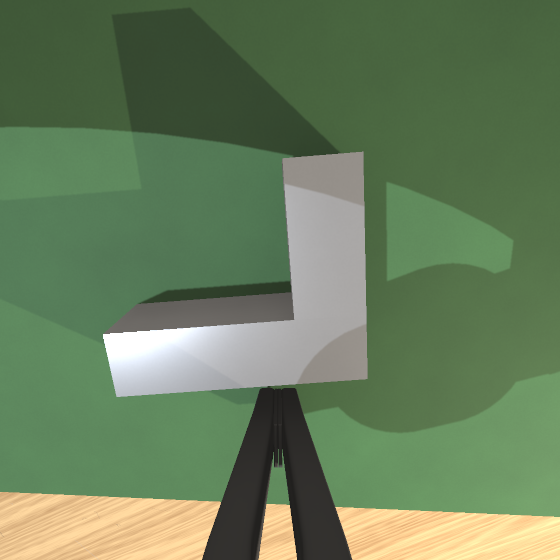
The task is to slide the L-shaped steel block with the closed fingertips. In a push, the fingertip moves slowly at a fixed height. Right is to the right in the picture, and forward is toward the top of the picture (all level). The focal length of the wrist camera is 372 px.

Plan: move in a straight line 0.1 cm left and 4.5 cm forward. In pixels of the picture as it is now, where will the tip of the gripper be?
[274, 318]

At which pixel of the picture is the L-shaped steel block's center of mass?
[269, 301]

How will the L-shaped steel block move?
It slides along with almost no turn.

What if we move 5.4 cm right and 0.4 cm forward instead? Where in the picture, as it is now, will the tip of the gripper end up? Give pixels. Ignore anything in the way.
[391, 400]

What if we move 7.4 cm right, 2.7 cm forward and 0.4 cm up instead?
[443, 359]
